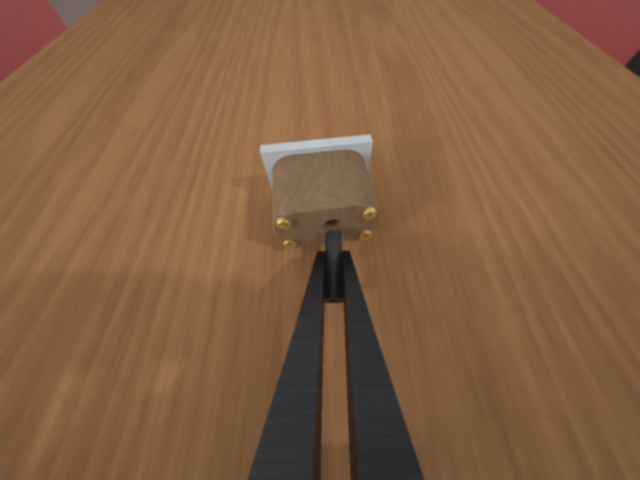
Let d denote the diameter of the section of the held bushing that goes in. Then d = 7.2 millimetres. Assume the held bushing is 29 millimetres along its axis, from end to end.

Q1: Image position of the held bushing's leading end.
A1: (333, 233)

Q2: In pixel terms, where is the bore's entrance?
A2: (332, 224)

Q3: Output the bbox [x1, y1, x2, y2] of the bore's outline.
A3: [323, 219, 342, 230]

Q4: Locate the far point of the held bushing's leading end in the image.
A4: (333, 237)

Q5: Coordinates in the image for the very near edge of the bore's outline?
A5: (332, 219)

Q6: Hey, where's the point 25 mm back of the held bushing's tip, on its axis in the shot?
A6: (333, 289)

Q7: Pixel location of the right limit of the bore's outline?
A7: (342, 223)

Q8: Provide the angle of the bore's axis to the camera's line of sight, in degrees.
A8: 55 deg

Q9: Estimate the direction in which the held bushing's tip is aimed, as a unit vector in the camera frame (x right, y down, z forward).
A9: [0.00, -0.89, 0.46]

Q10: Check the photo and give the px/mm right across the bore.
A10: 2.3

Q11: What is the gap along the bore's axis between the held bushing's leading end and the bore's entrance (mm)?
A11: 2.1 mm

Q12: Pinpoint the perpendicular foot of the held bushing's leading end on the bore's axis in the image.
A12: (333, 228)

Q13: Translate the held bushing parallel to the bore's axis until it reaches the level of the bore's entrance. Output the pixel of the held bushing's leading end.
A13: (332, 229)

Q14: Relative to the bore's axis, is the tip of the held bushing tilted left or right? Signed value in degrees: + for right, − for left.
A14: +8

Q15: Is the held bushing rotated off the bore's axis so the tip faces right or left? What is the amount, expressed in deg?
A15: Right, 8 deg

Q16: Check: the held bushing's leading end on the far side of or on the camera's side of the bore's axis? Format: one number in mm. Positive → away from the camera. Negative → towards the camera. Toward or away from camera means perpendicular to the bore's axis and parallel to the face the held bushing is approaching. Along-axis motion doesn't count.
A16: +3.7

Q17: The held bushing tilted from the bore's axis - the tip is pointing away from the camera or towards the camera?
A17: Towards

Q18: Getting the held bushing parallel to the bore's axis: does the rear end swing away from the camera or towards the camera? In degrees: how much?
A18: Towards, 4 deg

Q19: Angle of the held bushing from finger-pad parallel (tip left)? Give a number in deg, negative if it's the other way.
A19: 0

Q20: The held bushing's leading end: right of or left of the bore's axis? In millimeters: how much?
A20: Left, 0.5 mm
